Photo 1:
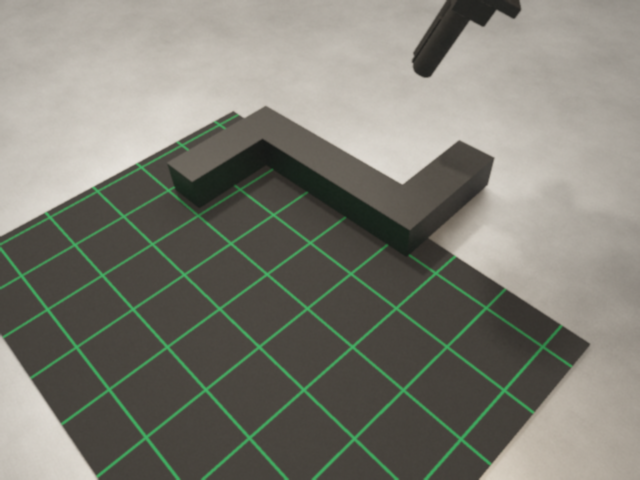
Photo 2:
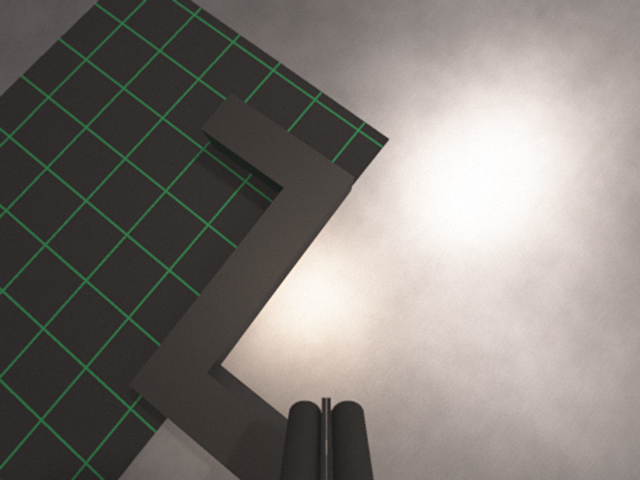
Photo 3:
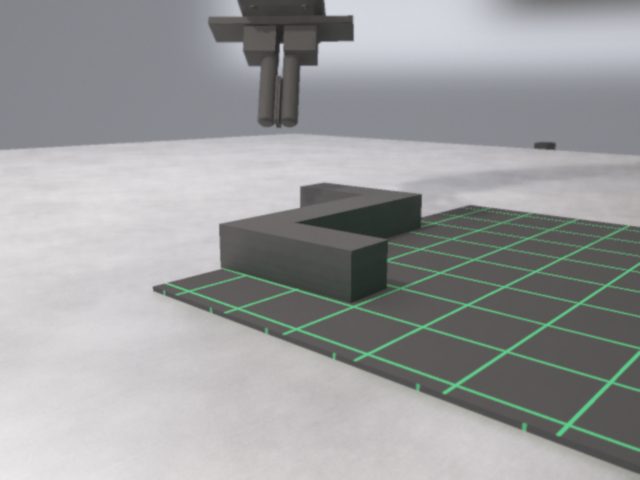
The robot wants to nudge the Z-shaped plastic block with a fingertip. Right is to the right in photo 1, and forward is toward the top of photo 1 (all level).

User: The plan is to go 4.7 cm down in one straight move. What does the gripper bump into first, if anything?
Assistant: Nothing
